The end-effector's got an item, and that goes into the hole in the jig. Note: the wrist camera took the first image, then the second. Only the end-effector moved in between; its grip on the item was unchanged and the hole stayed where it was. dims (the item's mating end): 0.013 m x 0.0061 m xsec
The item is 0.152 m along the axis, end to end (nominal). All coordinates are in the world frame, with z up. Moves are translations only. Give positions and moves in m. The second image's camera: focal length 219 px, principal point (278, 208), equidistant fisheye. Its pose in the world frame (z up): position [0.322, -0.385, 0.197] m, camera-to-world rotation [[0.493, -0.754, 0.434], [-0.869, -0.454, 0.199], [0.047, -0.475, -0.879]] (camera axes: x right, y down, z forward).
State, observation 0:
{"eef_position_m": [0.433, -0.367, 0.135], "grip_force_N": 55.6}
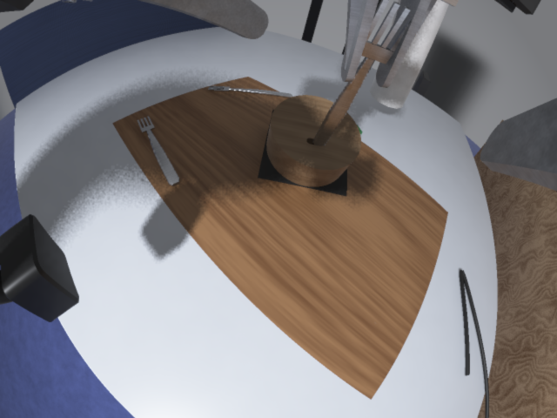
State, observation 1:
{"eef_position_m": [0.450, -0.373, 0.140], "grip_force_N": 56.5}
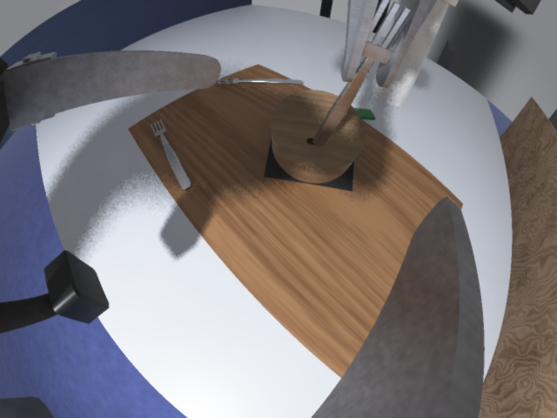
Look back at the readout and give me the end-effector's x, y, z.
[0.450, -0.373, 0.140]

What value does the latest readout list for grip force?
56.5 N
